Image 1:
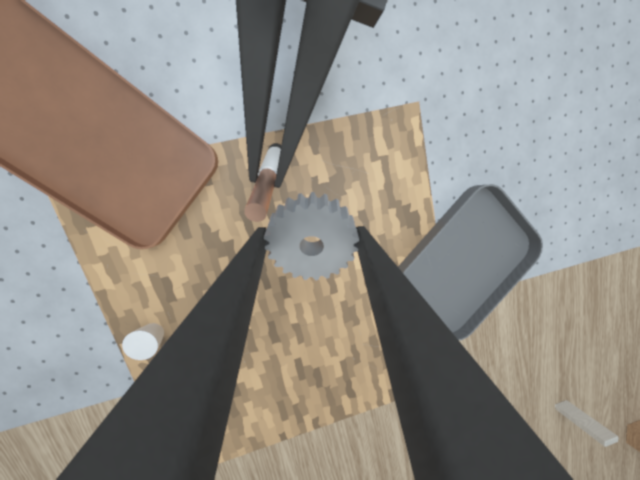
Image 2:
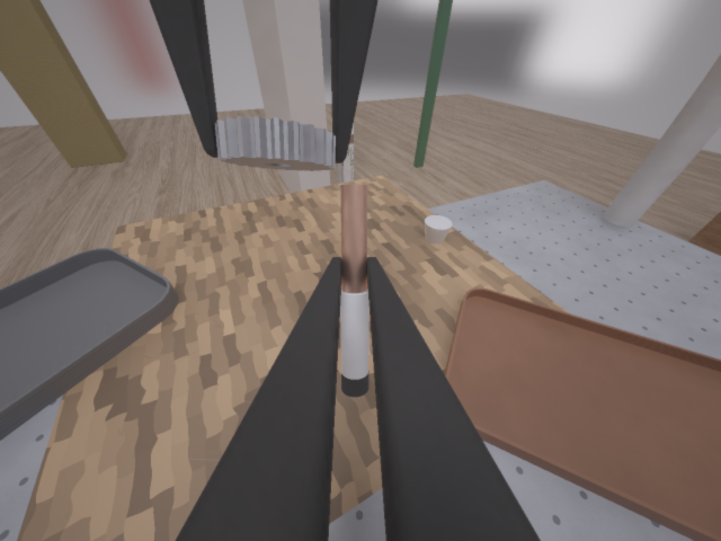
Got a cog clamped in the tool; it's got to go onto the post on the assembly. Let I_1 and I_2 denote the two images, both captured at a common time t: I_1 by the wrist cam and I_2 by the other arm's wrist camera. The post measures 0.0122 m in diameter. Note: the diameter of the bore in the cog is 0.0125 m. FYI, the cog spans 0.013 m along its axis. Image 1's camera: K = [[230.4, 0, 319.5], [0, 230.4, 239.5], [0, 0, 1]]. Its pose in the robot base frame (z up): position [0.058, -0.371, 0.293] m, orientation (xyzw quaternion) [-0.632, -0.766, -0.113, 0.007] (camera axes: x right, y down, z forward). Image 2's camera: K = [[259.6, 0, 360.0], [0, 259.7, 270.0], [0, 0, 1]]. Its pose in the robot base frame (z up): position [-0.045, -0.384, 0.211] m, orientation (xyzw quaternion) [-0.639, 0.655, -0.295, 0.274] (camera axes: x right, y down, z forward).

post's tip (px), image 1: (255, 212)
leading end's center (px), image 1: (312, 232)
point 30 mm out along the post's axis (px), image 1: (243, 248)
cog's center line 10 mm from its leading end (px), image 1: (311, 243)
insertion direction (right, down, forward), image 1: [-0.03, -0.63, 0.78]
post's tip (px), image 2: (354, 185)
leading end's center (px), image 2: (280, 165)
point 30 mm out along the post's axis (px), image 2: (353, 112)
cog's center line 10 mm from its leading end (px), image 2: (279, 140)
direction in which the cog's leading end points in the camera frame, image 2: [-0.04, 0.96, 0.27]
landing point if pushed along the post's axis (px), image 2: (281, 185)
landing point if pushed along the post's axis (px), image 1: (312, 224)
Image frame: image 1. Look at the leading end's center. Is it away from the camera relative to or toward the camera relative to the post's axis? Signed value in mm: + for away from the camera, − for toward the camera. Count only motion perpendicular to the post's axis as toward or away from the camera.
1
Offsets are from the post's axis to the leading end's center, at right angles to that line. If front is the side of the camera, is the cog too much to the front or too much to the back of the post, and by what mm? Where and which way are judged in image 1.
Too much to the back, 1 mm.
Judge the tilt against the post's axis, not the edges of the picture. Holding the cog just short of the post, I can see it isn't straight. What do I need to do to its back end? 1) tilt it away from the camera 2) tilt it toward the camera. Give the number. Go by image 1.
1
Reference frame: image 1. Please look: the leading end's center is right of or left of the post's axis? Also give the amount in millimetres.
right, 32 mm
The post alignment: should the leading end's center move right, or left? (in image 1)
left
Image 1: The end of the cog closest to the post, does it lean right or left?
It leans right.
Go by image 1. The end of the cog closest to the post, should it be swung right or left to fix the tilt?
It should be swung left.
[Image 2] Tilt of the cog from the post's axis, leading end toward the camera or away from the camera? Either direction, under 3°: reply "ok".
away
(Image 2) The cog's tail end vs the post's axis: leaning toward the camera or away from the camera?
toward
